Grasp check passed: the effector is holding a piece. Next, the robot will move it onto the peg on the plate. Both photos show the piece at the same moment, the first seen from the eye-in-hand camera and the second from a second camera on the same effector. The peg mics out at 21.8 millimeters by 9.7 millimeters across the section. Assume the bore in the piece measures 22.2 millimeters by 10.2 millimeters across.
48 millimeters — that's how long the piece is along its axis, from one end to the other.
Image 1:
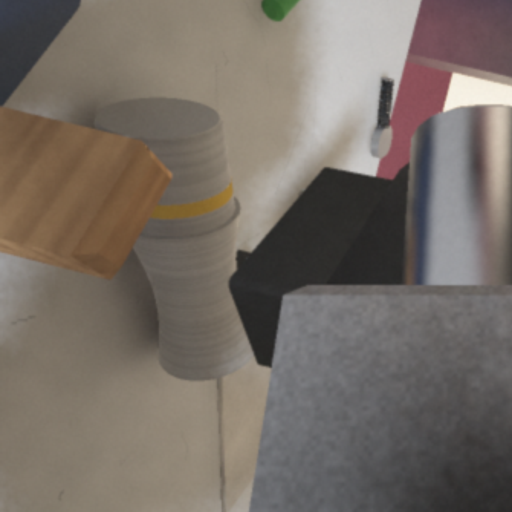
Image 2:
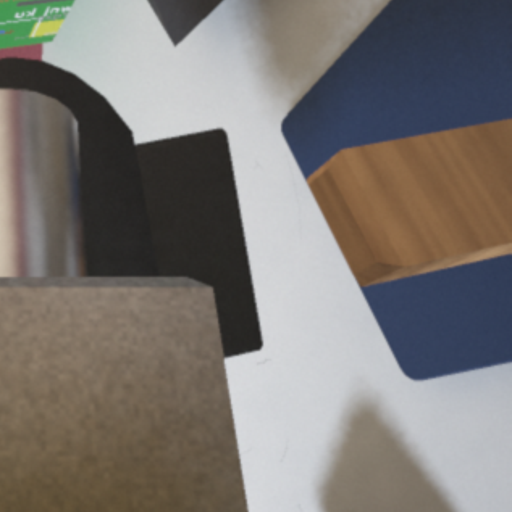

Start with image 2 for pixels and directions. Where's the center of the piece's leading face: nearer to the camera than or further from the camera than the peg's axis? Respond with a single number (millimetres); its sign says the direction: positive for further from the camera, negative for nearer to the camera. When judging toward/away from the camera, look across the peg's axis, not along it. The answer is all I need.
-4

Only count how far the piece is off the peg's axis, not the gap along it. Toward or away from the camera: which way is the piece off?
Toward the camera
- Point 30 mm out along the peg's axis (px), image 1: [310, 256]
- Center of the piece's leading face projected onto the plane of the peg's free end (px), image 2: [356, 211]
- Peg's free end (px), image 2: [340, 221]

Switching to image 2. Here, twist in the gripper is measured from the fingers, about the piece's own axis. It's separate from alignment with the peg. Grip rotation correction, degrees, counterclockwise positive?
+25°

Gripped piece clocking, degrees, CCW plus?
-25°

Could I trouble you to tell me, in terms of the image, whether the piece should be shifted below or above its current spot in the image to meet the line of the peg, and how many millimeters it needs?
Below, 1 mm

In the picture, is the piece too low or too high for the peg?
It's too high in the picture.
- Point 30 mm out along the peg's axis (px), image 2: [177, 254]
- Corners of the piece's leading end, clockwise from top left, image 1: [325, 163], [338, 246], [257, 368], [224, 281]
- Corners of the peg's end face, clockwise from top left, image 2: [307, 185], [328, 168], [377, 262], [352, 274]
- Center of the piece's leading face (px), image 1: [293, 260]
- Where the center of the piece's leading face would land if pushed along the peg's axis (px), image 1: [150, 224]
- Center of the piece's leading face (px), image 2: [211, 240]

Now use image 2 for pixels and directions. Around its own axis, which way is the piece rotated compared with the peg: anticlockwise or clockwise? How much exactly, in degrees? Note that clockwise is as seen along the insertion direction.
24° clockwise

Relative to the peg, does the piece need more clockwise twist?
No.

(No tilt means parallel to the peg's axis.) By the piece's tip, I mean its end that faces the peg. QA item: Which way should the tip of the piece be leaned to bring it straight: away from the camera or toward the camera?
The tip should be leaned 4° away from the camera.
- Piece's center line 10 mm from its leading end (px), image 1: [348, 272]
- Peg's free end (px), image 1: [137, 213]

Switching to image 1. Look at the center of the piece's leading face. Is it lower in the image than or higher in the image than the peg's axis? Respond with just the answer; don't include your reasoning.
Lower

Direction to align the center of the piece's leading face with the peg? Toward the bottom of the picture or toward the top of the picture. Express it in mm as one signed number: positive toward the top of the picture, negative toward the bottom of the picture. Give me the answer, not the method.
+1

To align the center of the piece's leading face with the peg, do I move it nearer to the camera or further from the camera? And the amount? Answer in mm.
4 mm nearer

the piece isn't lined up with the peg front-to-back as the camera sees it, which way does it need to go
forward, toward the camera
